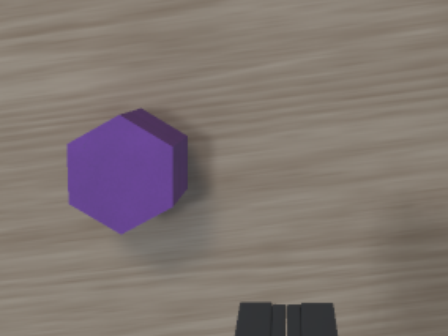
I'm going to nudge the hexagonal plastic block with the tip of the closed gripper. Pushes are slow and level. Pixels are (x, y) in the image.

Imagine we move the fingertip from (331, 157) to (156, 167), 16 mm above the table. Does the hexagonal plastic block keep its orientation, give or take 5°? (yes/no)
yes
